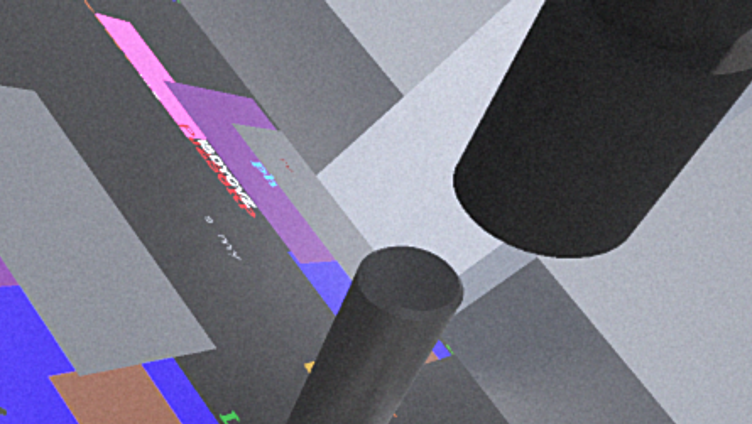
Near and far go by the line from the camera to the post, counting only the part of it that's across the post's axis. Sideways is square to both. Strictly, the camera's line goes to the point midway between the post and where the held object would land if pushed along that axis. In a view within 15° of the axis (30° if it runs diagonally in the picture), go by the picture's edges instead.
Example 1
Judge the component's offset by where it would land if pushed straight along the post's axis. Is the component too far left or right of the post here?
right
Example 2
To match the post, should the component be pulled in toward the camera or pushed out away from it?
Pulled in
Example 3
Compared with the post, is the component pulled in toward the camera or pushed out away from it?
Pushed out
